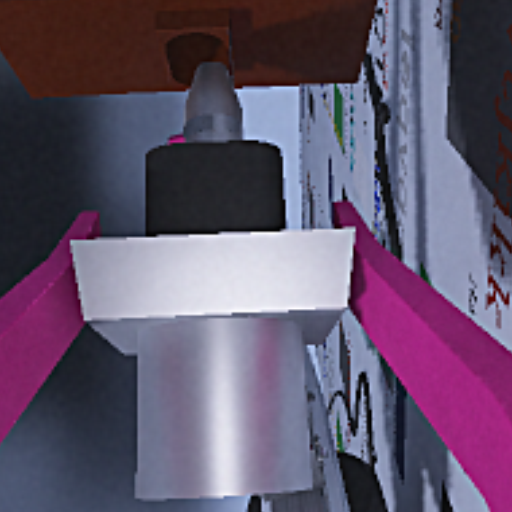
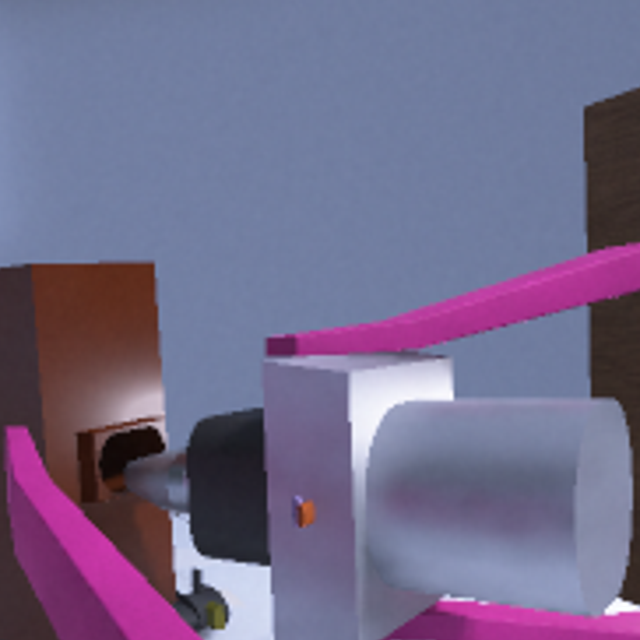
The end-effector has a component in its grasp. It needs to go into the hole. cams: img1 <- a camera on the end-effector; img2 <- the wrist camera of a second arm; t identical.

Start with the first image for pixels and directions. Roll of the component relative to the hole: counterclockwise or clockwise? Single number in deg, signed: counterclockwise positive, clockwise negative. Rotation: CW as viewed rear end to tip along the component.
-1

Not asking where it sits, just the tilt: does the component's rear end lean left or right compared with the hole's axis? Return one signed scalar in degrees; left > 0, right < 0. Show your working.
Tip at [212, 75]
50 mm back along its center line: [218, 264]
If it were straight, that would be at [218, 264]
The difference has a component of 0.0 px right
At about 4.24 px/mm, that's 0.0 / 4.24 = 0.0 mm
Its rear end leans asin(0.0 / 50) = 0° that way
Answer: 0
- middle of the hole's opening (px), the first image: [198, 61]
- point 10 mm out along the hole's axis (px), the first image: [198, 96]
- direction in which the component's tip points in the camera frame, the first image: [-0.05, -0.94, 0.33]
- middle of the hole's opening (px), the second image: [133, 458]
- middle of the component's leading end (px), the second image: [141, 473]
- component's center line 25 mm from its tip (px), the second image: [228, 479]
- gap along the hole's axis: 3.3 mm
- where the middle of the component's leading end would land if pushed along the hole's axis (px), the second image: [131, 473]
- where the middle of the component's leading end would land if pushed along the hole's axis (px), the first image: [212, 63]
